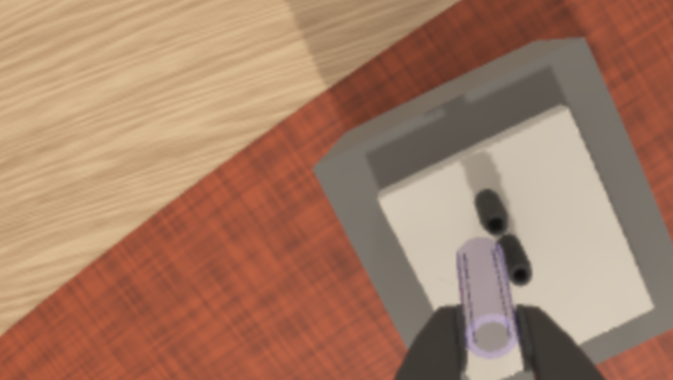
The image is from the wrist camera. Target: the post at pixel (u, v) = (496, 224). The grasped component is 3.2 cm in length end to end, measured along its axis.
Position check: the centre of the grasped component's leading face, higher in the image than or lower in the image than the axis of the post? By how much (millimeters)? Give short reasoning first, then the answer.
Leading end at (479,257), post at (496,224)
Gap along the axis ≈ 2.0 mm
Pushed straight on, it lands at (478,255)
Its miss has a component of 30.7 px toward the bottom of the picture
Scale that way ≈ 4.15 px/mm
Offset = 30.7 / 4.15 = 7.4 mm
So: 7.4 mm lower
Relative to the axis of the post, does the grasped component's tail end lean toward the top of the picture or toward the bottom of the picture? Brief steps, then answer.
Leading end at (479,257)
30 mm back along its center line: (491,332)
If it were straight, that would be at (489,295)
The difference has a component of 39.2 px toward the bottom of the picture
At about 4.74 px/mm, that's 39.2 / 4.74 = 8.3 mm
Its tail end leans asin(8.3 / 30) = 16° that way, so its leading end points toward the top of the picture
So: Down
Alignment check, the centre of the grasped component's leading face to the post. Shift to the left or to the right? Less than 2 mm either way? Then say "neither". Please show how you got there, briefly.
Leading end at (479,257), post at (496,224)
Gap along the axis ≈ 2.0 mm
Pushed straight on, it lands at (478,255)
Its miss has a component of 16.7 px to the left
Scale that way ≈ 4.24 px/mm
Offset = 16.7 / 4.24 = 3.9 mm
So: Right
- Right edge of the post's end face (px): (508,224)
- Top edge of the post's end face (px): (496,212)
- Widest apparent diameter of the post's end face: 24 px
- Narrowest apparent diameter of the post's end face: 23 px
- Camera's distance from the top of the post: 19.0 cm
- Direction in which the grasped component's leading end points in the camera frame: [0.00, -0.53, 0.85]
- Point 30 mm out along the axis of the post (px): (509,256)
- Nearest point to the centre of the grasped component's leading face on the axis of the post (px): (497,226)
